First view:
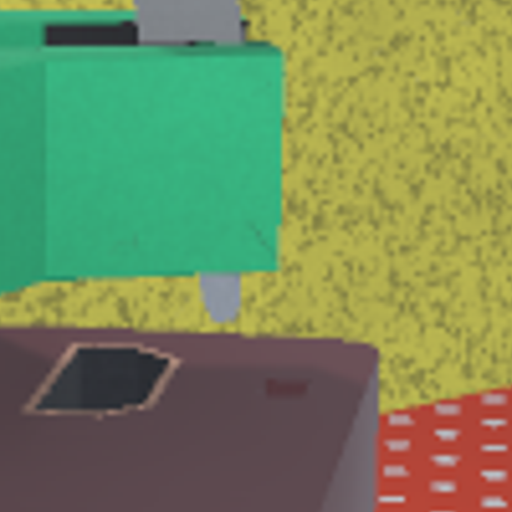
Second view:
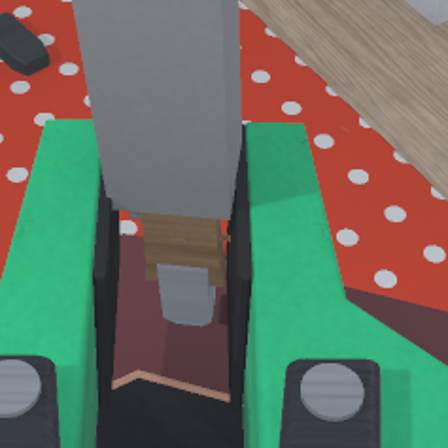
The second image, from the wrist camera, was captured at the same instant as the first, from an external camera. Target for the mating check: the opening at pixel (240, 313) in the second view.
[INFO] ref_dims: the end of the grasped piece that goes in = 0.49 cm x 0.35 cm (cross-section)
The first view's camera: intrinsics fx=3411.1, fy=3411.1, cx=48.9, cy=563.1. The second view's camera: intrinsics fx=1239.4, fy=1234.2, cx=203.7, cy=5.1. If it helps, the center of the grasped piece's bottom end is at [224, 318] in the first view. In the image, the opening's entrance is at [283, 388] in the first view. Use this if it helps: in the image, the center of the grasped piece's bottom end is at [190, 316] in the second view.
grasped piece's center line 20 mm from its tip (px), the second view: [179, 202]
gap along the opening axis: 5.0 mm
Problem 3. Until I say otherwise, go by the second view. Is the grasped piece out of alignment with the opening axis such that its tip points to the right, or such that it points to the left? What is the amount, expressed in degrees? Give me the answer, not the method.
4 deg right
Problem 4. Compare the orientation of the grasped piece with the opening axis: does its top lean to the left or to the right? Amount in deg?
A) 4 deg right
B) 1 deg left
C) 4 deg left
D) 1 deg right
C
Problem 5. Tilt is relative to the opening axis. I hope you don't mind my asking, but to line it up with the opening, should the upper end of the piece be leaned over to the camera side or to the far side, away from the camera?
Far side
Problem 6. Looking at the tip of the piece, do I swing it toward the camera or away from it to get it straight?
Toward
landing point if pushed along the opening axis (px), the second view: [189, 346]
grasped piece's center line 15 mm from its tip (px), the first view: [204, 149]
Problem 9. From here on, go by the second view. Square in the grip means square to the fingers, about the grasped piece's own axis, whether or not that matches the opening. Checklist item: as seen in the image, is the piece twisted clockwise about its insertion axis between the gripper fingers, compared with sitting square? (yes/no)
Yes
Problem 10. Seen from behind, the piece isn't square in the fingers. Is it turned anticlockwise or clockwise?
clockwise
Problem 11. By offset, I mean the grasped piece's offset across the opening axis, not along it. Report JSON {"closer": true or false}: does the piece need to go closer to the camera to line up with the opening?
{"closer": false}
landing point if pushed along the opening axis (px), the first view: [223, 373]
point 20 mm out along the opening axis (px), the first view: [289, 161]
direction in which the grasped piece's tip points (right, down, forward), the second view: [0.04, 0.70, 0.71]
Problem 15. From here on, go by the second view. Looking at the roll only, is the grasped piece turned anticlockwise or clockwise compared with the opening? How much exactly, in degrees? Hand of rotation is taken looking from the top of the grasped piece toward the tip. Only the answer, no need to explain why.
8 deg anticlockwise
